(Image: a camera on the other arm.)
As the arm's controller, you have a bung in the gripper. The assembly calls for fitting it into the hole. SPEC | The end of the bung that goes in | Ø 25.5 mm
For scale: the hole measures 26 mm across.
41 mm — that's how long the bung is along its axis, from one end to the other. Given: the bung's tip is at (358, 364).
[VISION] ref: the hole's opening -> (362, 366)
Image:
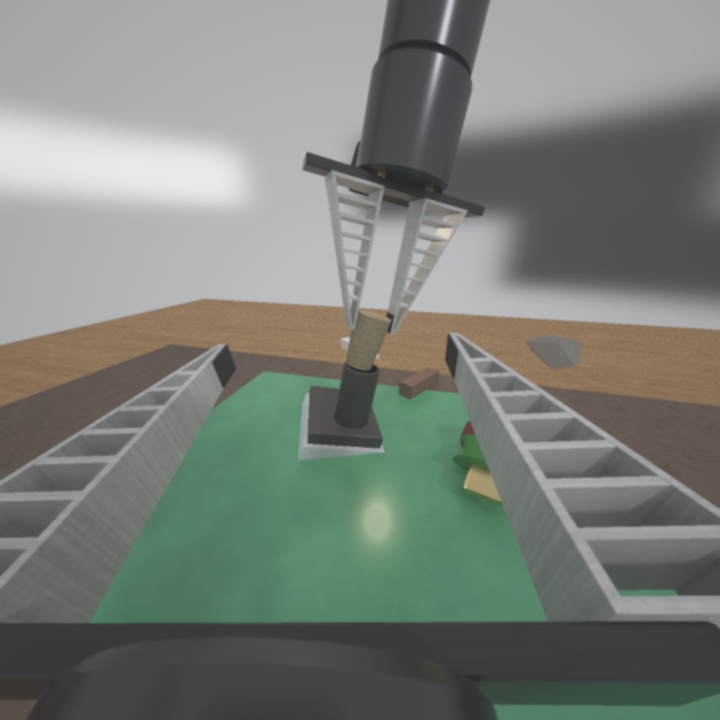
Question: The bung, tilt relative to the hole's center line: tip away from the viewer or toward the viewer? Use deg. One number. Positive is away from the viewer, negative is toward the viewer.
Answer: -1.6
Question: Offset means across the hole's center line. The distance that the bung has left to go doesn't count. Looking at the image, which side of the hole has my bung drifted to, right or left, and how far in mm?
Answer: Left, 3.5 mm
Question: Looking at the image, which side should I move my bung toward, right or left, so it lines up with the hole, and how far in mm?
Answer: Right, 3.5 mm
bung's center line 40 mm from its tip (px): (373, 316)
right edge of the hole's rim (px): (378, 369)
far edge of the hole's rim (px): (363, 360)
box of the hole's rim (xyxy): [346, 360, 378, 373]
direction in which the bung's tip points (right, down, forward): [-0.29, 0.90, 0.32]
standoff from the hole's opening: 1.4 mm
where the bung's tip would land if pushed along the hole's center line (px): (357, 366)
